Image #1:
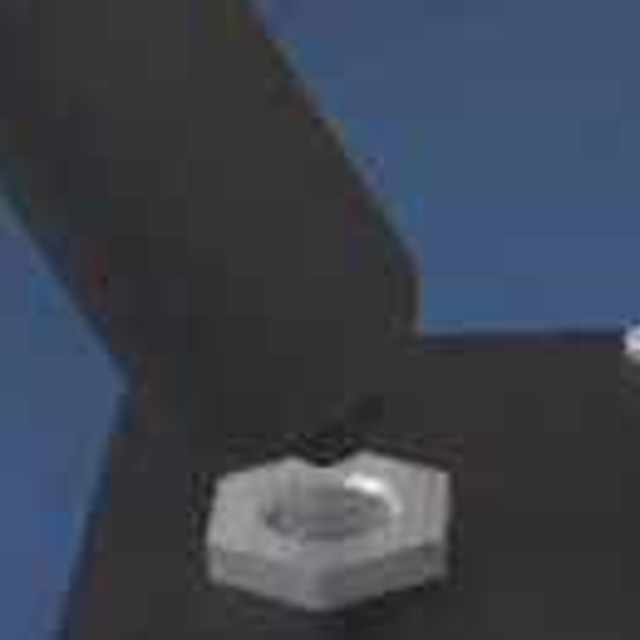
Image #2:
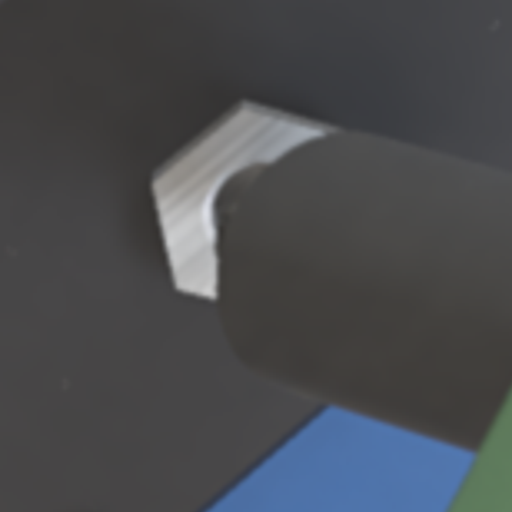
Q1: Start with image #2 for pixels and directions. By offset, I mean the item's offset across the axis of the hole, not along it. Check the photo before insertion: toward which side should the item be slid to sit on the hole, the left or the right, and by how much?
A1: The right, 2 mm
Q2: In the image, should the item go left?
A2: No
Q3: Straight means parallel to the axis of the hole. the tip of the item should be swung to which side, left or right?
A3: right
